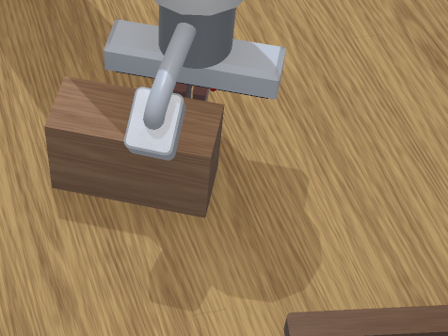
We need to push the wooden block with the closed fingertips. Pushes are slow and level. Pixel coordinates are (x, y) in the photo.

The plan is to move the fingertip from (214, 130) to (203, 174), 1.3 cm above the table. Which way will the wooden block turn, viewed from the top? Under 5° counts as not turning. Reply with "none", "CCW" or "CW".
CW
